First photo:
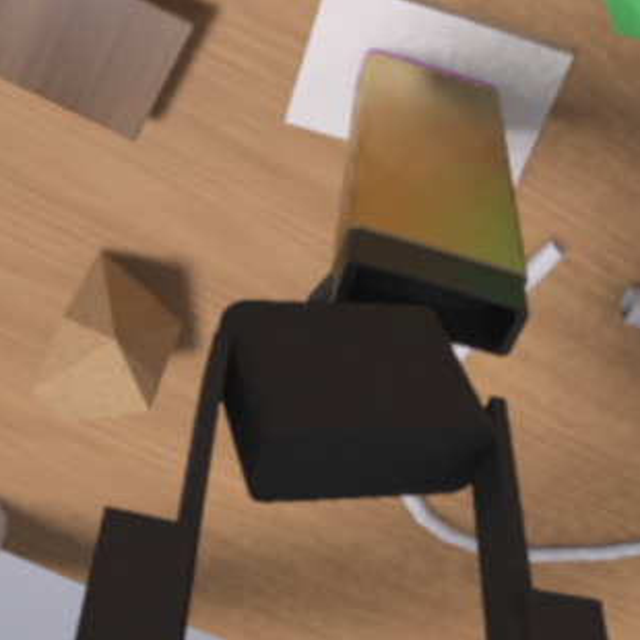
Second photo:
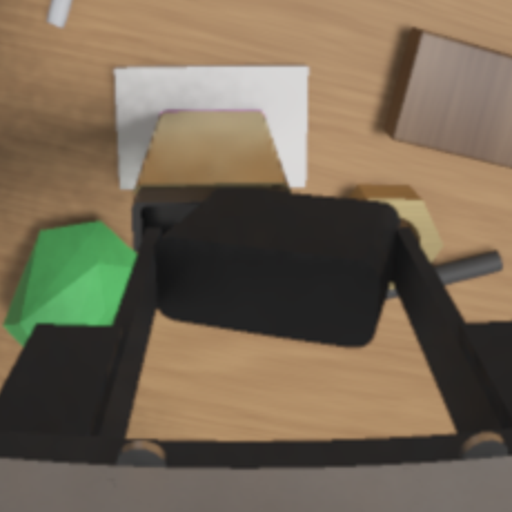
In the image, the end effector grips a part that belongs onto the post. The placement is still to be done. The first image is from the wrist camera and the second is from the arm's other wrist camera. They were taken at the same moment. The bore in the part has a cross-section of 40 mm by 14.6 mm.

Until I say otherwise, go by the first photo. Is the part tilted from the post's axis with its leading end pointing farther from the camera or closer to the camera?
Closer

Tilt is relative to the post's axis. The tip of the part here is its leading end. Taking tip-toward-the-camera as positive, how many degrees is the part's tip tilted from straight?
5 degrees

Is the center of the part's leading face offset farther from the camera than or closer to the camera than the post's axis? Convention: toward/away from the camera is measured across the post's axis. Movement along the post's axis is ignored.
Closer

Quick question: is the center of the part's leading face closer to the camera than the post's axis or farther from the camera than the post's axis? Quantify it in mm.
Closer, 1.7 mm

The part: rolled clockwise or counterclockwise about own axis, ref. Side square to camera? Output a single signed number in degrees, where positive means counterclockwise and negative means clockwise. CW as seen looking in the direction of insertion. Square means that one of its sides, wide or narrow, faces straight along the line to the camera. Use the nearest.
-32

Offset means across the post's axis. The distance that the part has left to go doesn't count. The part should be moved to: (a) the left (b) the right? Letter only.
b

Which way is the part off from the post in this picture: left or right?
left

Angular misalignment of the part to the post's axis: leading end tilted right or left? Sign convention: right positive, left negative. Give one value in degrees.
-20
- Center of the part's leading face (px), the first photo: [324, 337]
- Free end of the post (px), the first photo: [430, 310]
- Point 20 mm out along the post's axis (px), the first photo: [431, 375]
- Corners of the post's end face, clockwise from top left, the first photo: [347, 258], [532, 310], [507, 359], [329, 310]
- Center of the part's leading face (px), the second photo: [302, 231]
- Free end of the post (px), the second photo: [212, 228]
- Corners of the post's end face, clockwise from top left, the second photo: [130, 202], [293, 200], [292, 252], [133, 254]
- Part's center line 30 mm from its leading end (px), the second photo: [264, 287]
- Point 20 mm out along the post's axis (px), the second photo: [212, 261]
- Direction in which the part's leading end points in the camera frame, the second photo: [0.31, -0.29, 0.91]
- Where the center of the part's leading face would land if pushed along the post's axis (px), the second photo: [296, 212]
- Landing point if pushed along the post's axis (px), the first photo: [329, 298]

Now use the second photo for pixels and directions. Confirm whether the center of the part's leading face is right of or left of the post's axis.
Right
